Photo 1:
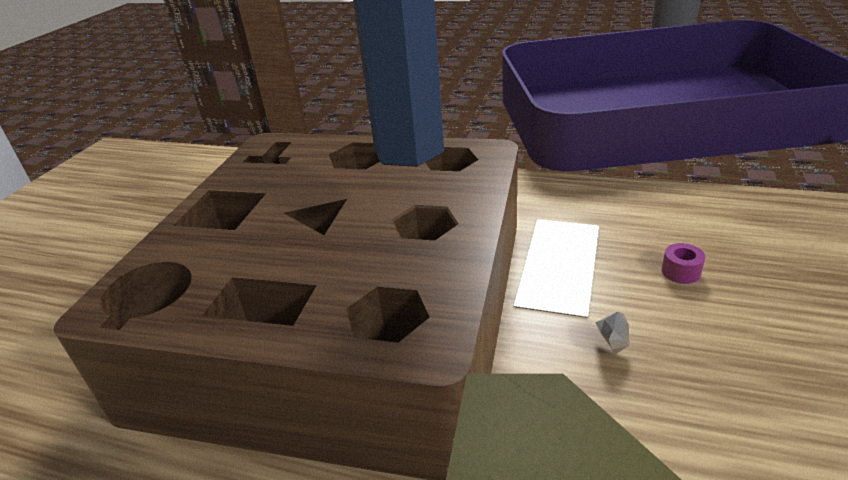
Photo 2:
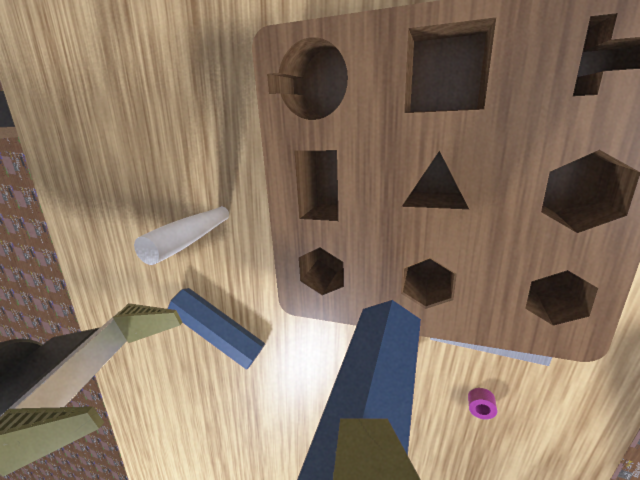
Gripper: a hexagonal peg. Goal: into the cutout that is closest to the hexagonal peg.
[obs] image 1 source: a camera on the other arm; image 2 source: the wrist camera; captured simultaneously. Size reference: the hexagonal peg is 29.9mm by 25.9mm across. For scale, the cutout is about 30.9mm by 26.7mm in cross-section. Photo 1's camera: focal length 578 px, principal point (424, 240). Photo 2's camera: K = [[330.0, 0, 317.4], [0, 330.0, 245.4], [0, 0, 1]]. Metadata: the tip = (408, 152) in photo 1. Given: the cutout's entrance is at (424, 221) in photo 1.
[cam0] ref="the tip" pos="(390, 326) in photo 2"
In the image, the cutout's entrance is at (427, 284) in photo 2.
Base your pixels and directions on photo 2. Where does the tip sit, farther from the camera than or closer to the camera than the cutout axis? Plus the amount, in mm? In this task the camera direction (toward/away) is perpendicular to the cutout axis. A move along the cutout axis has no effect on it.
farther, 1.6 mm
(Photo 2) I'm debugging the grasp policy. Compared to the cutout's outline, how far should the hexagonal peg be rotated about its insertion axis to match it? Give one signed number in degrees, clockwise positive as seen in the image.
-2.3°
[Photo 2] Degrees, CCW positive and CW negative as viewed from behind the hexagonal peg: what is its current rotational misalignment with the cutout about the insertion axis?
-2.3°
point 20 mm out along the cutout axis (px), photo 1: (420, 185)
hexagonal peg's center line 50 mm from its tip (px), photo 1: (395, 25)
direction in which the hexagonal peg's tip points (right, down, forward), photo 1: [0.08, 0.81, 0.58]
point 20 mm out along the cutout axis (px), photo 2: (426, 302)
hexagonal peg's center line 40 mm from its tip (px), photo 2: (375, 391)
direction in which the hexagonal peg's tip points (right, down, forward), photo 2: [0.33, -0.37, 0.87]
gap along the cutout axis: 44.2 mm
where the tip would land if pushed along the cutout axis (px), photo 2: (400, 281)
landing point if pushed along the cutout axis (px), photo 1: (418, 240)
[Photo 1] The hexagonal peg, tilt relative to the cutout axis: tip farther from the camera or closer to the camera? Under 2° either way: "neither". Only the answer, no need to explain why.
neither
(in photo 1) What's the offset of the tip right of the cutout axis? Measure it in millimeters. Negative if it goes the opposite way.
-3.7
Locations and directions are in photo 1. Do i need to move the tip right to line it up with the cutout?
yes
